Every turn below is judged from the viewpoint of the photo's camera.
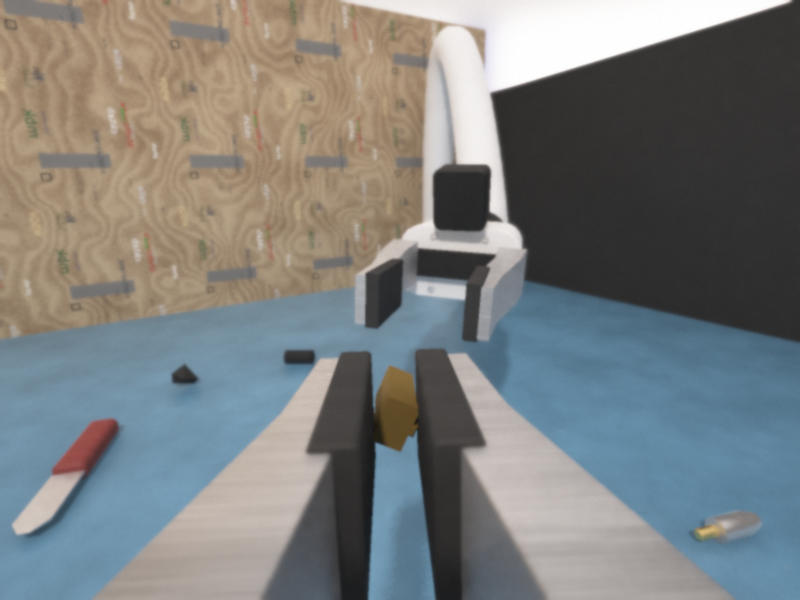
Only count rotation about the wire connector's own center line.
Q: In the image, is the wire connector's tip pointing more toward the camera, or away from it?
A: away
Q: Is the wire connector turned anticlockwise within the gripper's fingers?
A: no
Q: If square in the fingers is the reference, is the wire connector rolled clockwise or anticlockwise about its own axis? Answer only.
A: clockwise
